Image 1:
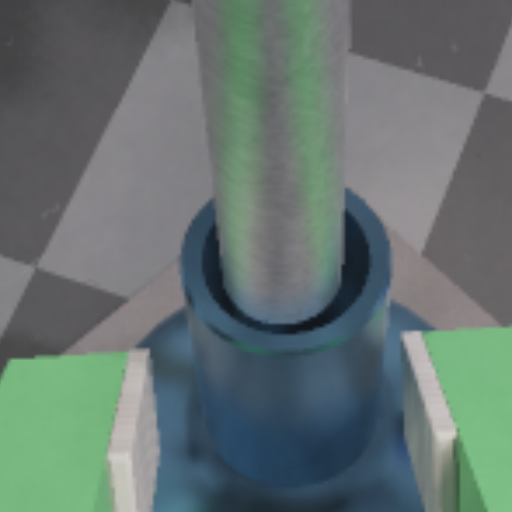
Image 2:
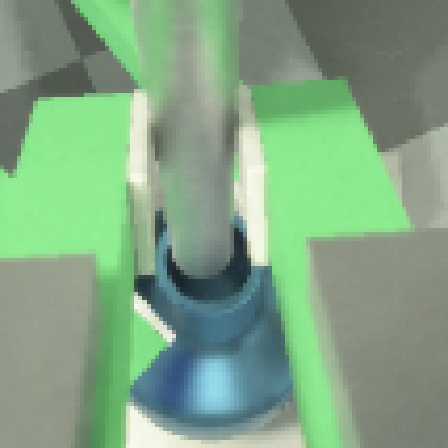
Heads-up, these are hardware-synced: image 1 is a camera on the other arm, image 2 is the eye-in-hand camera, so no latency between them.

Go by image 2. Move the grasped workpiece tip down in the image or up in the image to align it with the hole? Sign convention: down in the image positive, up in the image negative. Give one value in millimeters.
1.6
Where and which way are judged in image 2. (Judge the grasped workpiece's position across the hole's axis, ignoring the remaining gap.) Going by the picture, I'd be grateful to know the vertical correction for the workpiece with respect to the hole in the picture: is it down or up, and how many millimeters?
Down, 1.6 mm
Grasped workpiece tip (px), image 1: [282, 271]
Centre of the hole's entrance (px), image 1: [285, 259]
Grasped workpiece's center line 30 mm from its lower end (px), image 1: [273, 59]
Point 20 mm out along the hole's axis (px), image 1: [281, 128]
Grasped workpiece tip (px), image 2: [201, 248]
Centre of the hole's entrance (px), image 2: [209, 259]
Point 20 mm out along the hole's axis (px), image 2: [208, 230]
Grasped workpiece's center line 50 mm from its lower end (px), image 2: [195, 158]
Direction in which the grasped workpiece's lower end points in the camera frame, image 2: [0.00, 0.30, 0.96]
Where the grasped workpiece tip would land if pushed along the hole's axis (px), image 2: [201, 250]
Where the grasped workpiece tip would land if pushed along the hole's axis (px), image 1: [282, 279]
